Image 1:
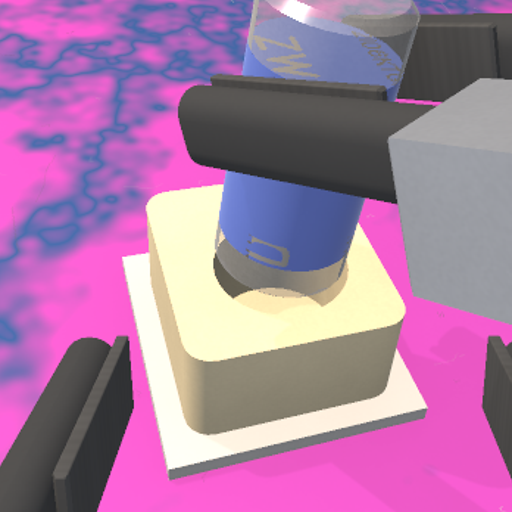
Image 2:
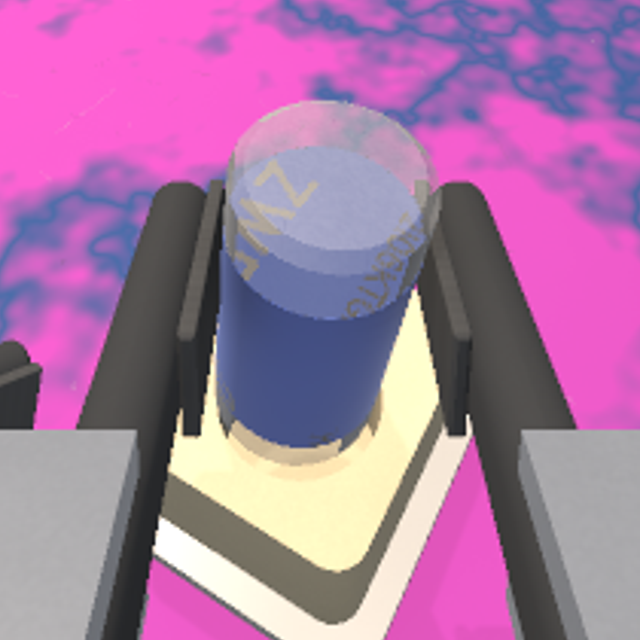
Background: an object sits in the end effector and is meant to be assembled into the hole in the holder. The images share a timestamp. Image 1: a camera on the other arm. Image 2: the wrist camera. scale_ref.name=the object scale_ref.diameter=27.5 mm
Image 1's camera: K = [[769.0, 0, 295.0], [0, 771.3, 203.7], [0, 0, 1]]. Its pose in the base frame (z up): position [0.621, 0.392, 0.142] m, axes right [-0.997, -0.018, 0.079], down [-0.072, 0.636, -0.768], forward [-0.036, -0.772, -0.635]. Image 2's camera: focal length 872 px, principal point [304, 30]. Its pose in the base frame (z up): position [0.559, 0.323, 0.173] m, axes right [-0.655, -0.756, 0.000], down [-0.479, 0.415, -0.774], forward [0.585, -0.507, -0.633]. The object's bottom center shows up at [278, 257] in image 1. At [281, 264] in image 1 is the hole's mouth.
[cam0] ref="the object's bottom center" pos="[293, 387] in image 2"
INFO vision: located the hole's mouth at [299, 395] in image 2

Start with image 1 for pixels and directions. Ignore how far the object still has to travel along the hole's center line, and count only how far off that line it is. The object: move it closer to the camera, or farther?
Farther
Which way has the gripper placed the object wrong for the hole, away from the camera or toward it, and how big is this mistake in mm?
Toward the camera, 0.8 mm.
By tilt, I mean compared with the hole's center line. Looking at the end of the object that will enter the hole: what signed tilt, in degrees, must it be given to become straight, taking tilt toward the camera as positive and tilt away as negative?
-2°
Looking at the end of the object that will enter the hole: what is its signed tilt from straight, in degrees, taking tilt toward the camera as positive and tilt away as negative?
2°
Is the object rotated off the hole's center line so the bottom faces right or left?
Left
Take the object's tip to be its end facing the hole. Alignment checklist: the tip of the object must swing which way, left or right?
right
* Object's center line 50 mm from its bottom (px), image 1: [329, 41]
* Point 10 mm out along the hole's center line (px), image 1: [284, 229]
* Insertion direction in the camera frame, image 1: [-0.08, 0.77, 0.64]
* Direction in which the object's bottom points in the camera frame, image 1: [-0.19, 0.78, 0.60]
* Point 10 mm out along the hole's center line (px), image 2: [299, 364]
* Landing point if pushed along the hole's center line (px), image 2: [294, 395]
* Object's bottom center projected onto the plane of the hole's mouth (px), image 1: [277, 266]
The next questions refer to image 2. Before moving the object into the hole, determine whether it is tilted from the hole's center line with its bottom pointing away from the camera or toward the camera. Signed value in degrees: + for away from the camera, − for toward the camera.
+3
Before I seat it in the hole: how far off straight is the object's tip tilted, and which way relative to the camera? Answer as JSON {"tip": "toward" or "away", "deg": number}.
{"tip": "away", "deg": 3}
